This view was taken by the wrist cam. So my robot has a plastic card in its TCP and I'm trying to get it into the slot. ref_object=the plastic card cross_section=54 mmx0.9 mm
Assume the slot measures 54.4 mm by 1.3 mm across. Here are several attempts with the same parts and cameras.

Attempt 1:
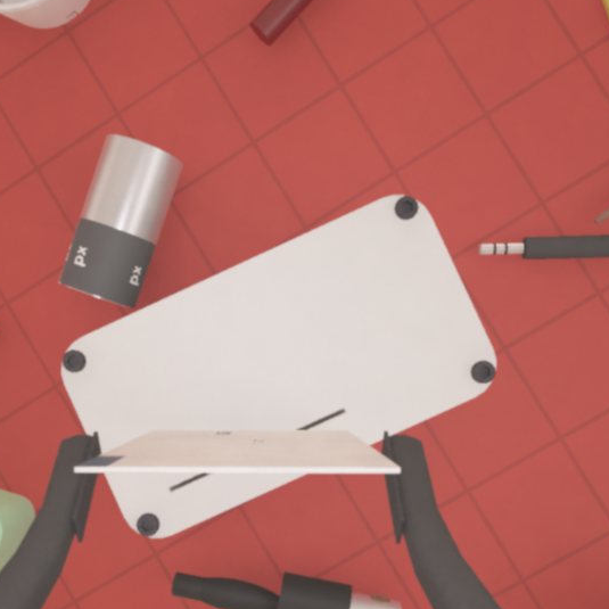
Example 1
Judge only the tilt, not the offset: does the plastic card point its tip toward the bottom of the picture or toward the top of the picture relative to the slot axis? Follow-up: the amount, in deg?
up, 2°
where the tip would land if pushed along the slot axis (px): [250, 431]

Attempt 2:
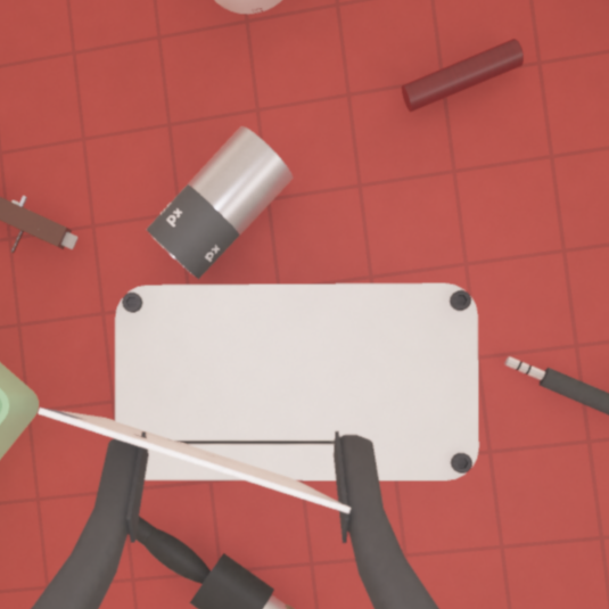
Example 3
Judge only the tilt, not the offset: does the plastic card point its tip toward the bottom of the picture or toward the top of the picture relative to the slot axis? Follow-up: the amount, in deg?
down, 3°
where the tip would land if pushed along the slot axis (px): [205, 442]
